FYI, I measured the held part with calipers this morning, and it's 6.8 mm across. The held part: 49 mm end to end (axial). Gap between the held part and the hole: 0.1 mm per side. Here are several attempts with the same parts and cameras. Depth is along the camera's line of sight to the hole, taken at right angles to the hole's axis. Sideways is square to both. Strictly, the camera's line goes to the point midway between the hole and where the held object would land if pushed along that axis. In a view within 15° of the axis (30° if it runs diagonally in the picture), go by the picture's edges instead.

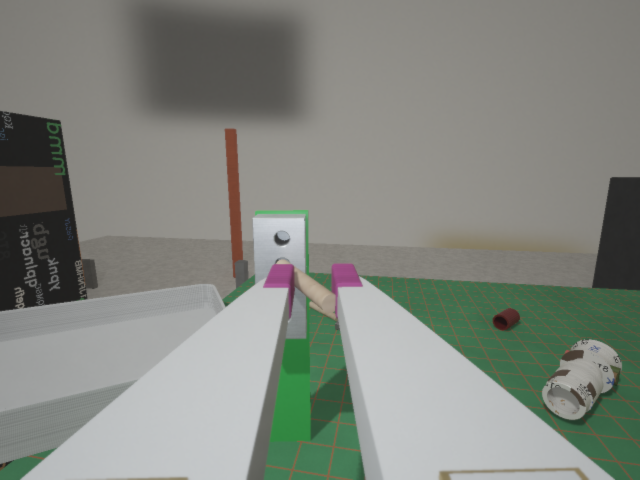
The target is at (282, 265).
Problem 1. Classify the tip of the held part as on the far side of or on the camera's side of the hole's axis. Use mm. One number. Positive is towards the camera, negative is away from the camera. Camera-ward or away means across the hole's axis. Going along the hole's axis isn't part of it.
0.0
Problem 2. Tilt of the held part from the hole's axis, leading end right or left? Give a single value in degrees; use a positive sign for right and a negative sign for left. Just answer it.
-24
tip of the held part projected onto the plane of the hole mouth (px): (282, 265)

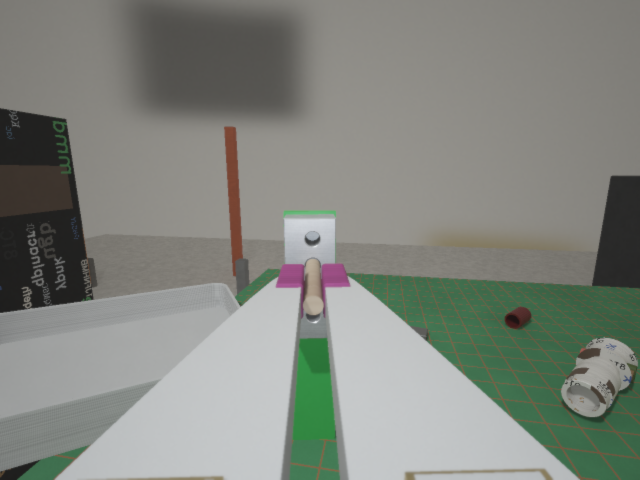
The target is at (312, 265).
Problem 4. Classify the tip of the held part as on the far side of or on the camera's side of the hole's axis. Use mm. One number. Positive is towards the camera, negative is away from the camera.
0.0
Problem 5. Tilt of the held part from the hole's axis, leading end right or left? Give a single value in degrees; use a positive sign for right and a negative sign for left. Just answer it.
0
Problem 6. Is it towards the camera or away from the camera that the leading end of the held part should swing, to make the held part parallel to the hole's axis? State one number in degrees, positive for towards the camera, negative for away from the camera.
0
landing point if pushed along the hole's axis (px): (312, 265)

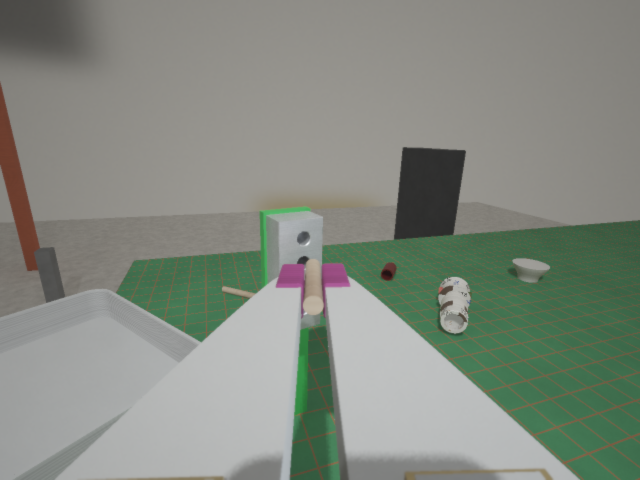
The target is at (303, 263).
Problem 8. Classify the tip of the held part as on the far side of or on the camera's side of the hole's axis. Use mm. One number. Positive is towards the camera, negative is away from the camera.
1.3
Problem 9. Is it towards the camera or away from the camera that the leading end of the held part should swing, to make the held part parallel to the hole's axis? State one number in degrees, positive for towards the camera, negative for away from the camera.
27
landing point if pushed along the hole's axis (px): (303, 259)

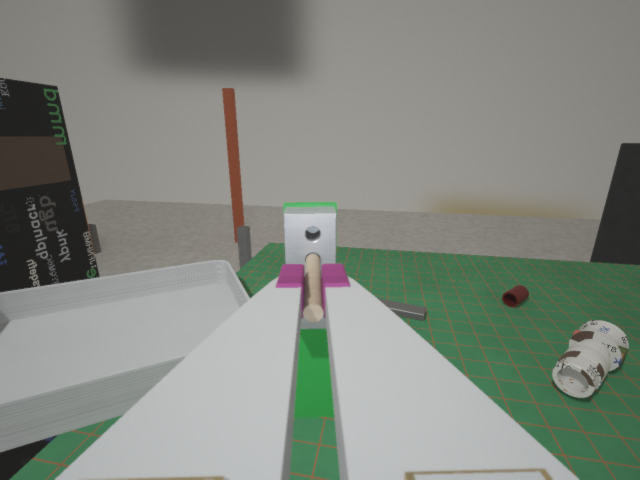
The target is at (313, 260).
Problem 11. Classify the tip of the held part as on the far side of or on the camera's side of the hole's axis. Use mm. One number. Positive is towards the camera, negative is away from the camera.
0.1
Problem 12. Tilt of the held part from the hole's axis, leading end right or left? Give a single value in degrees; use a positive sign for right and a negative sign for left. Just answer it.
0
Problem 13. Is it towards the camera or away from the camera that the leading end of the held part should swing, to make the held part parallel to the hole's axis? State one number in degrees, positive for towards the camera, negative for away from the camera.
0
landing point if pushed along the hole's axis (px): (312, 259)

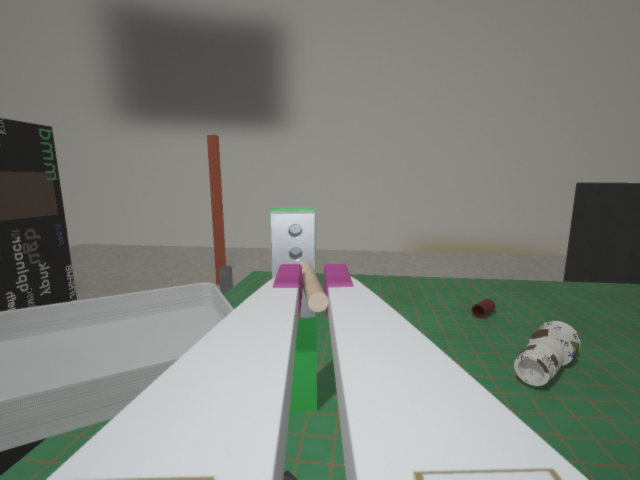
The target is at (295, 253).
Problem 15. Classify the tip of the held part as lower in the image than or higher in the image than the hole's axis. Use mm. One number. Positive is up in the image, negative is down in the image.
-0.6
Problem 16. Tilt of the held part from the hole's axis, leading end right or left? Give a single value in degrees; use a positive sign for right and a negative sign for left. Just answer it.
-4
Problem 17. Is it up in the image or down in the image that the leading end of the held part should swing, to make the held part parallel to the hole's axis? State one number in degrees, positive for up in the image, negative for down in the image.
1
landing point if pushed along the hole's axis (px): (302, 254)

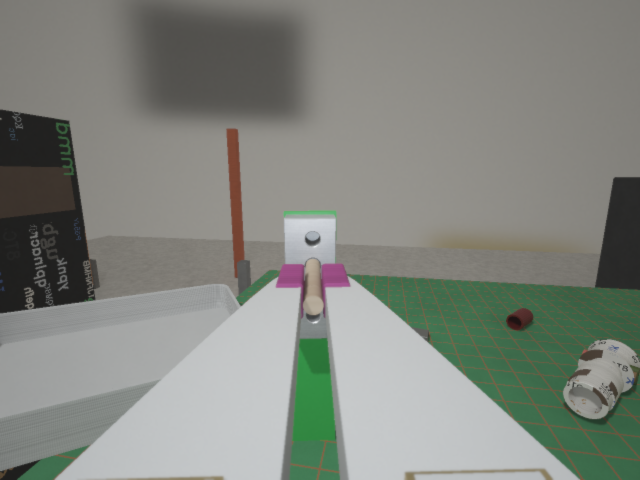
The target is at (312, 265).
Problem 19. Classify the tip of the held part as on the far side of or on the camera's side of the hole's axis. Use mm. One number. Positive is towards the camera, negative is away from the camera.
0.0
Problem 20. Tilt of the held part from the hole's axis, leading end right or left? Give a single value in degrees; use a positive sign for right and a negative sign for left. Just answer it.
0
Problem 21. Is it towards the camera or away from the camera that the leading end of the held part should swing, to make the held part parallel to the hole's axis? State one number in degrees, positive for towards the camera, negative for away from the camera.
0
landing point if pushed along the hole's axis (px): (312, 265)

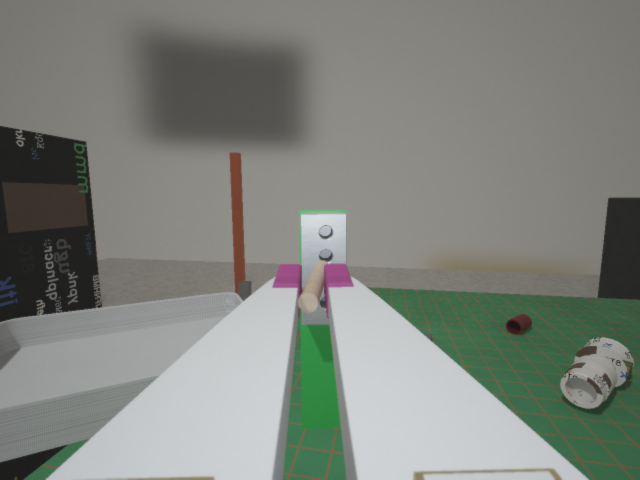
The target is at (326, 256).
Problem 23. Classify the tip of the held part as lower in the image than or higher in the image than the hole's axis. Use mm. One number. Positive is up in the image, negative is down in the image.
-1.8
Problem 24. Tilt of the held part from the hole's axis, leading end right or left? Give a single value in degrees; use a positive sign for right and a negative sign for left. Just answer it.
7
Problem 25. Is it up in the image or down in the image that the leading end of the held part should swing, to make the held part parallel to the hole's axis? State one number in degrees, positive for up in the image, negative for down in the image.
-2
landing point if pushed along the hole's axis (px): (321, 259)

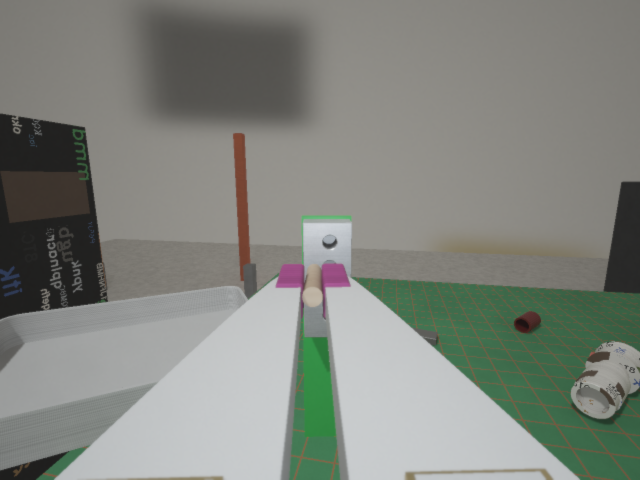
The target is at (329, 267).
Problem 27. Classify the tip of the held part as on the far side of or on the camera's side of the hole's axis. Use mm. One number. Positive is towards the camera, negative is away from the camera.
1.1
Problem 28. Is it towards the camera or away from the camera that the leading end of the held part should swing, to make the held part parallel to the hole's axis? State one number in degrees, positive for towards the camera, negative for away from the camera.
6
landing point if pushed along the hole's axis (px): (314, 266)
